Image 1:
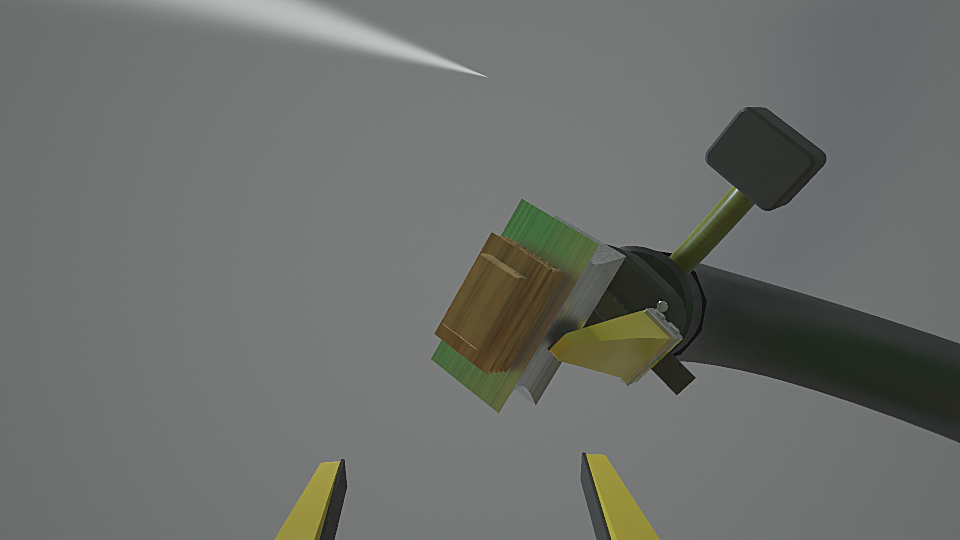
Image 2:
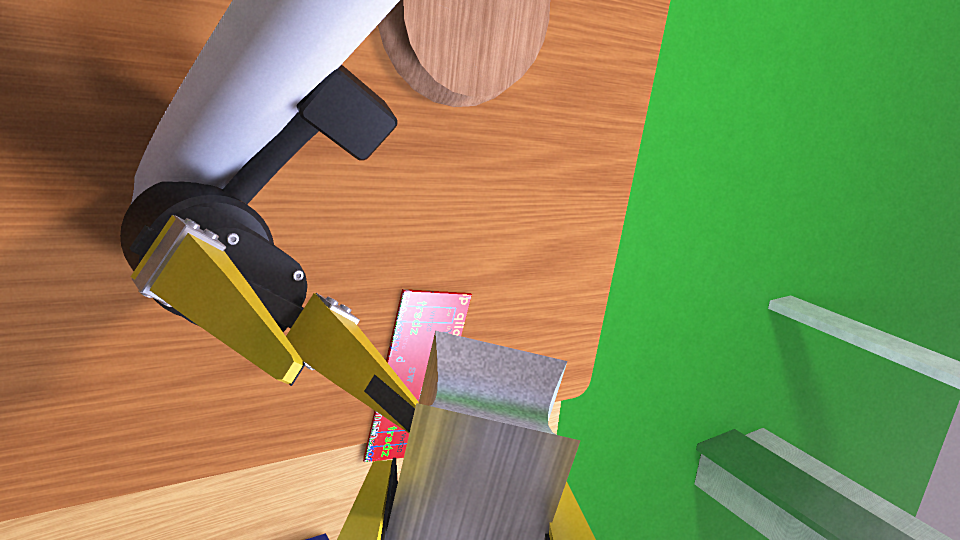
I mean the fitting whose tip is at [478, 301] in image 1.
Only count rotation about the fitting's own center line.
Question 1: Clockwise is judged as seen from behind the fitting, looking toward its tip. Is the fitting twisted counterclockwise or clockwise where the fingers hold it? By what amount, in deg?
clockwise, 13.7°

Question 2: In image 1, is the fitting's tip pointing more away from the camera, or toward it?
toward

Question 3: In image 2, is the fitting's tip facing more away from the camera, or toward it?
away
